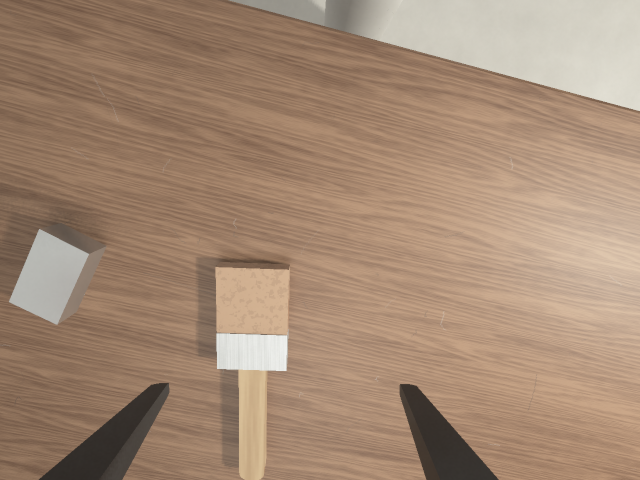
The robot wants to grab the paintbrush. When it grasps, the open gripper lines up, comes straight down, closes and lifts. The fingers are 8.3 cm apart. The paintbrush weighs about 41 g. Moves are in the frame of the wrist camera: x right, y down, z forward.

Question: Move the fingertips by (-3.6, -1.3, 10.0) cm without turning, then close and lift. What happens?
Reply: The fingers miss it, and close on air.

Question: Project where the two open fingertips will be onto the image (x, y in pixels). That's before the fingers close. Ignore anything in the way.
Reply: (174, 304) and (308, 305)

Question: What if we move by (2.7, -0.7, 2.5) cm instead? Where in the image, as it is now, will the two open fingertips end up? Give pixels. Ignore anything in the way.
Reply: (255, 347) and (449, 348)

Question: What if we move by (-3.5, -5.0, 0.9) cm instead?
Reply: (86, 247) and (304, 249)

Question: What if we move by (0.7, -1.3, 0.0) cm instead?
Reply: (190, 351) and (420, 352)
